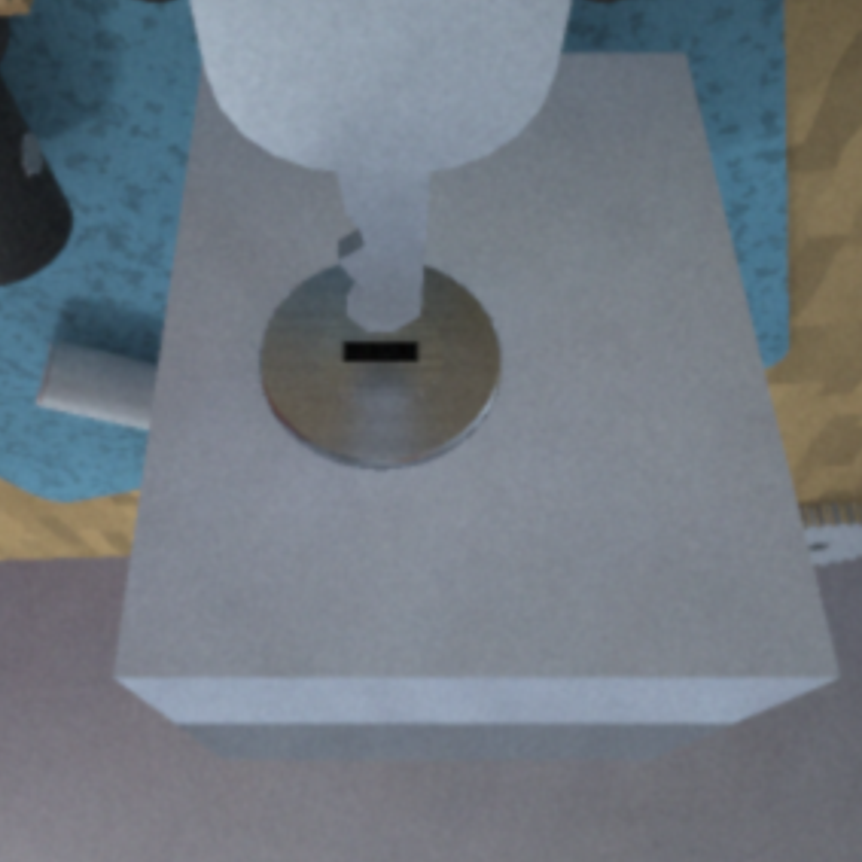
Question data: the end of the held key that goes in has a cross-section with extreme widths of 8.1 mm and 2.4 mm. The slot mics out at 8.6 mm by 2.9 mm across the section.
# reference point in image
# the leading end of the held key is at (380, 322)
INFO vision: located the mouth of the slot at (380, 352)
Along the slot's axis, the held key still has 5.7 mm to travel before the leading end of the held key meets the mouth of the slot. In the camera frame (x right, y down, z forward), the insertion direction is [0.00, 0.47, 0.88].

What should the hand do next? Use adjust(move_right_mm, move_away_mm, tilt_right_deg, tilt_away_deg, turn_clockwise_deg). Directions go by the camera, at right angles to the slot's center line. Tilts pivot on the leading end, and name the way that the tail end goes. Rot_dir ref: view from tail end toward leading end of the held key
adjust(0.0, 0.0, 0, 0, 0)
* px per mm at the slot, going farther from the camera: 7.6
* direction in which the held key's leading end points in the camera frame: [0.00, 0.47, 0.88]
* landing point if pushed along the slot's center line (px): (380, 352)
